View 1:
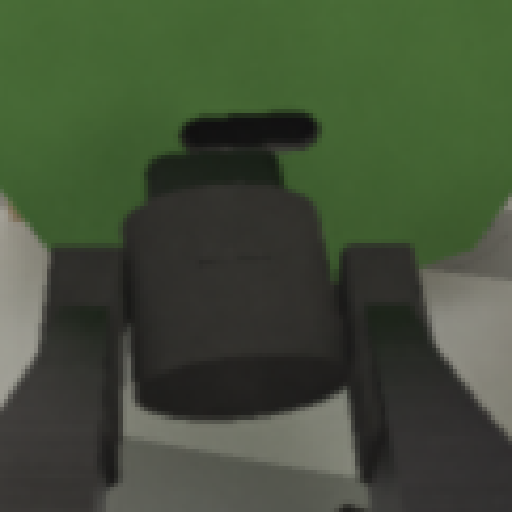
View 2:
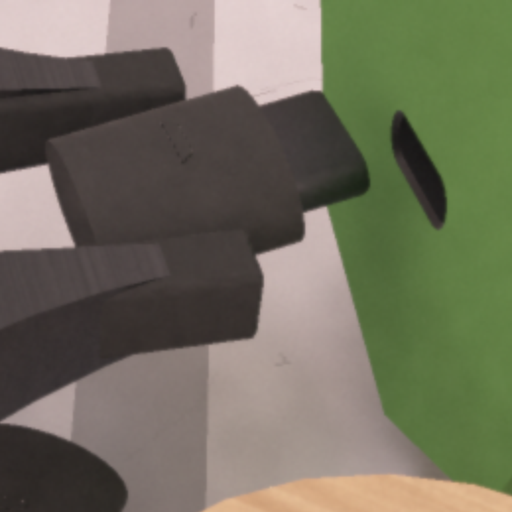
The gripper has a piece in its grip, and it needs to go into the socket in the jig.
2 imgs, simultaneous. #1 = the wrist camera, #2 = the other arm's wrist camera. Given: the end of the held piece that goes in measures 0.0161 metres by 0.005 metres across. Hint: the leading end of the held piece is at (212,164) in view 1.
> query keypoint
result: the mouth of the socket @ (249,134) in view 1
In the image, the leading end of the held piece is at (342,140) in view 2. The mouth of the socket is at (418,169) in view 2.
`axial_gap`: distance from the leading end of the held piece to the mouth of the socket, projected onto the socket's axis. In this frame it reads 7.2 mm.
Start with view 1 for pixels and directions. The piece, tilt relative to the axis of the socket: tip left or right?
Left
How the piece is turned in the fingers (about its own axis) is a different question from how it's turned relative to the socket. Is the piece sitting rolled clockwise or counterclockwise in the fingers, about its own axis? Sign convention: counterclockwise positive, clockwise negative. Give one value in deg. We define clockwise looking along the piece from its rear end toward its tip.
0.3
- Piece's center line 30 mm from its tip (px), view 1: (243,382)
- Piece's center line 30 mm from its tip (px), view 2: (82,217)
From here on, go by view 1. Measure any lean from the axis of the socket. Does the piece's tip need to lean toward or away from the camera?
It needs to lean away from the camera.
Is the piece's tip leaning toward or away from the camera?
It's leaning toward the camera.
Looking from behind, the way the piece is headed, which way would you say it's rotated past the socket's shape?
Clockwise.
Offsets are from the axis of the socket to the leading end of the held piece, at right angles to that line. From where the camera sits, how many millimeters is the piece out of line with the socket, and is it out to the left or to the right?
5 mm, to the left
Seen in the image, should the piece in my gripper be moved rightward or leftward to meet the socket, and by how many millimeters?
Rightward, 5 mm
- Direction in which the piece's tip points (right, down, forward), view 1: [-0.09, -0.74, 0.67]
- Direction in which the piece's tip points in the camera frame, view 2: [0.95, -0.30, 0.12]
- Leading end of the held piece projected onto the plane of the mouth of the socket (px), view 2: (405,132)
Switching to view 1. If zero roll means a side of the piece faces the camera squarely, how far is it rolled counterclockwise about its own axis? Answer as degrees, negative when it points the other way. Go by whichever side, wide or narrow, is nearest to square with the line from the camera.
-6.6
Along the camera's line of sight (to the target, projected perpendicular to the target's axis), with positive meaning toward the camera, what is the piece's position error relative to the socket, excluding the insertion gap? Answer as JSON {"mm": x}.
{"mm": 2}
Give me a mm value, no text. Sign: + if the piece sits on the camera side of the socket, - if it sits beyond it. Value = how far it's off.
2
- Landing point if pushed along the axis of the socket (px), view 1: (210,126)
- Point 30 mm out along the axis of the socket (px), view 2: (151,201)
